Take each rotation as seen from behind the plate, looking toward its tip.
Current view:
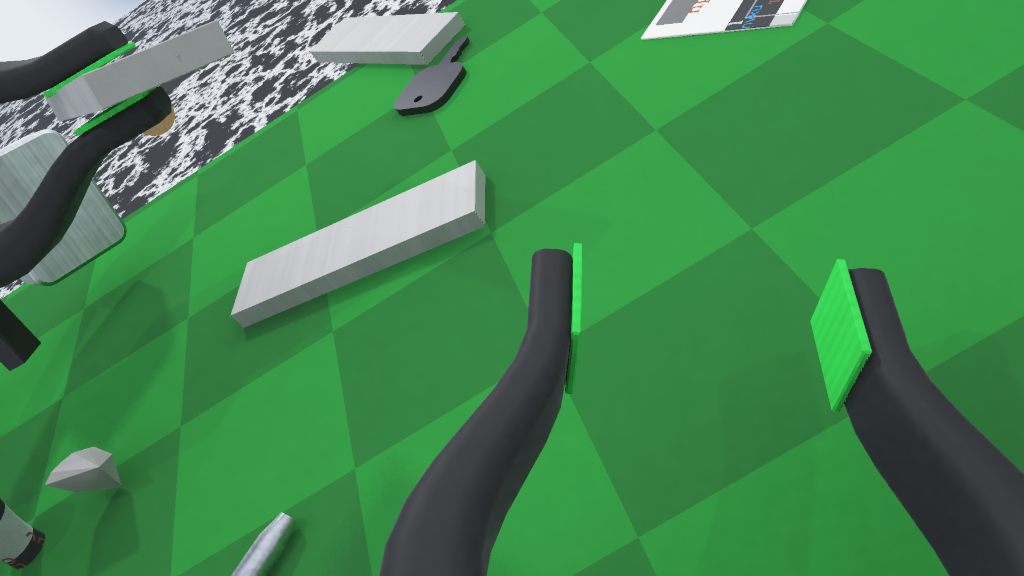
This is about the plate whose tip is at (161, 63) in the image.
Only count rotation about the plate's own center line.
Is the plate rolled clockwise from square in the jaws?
no
